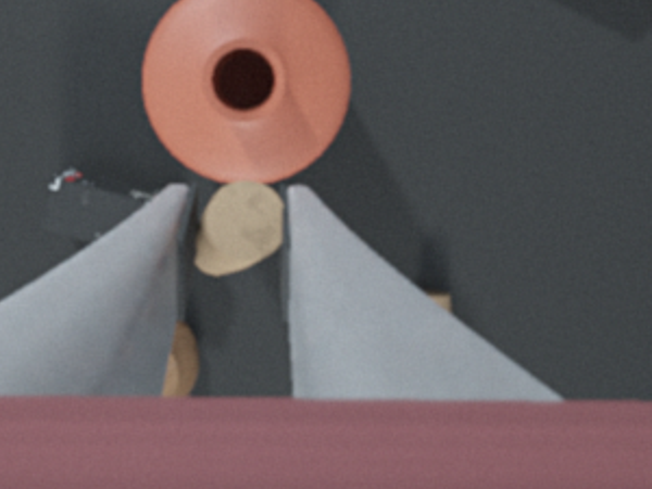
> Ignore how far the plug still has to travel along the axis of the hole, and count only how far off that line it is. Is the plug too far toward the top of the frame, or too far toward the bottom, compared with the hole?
Too far toward the bottom

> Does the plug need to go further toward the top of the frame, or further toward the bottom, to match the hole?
Further toward the top

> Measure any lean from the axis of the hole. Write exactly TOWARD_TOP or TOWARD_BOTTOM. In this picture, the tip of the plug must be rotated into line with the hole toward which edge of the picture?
TOWARD_TOP

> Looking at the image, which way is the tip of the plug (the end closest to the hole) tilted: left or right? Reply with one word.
left

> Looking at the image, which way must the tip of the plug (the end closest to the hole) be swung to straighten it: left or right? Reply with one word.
right

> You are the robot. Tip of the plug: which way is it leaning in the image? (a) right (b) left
b

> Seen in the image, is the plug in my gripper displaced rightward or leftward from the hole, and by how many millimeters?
Leftward, 5.7 mm

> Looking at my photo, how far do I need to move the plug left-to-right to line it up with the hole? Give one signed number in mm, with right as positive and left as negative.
+5.7 mm

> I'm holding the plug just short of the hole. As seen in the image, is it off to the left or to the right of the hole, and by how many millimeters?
To the left, 5.7 mm
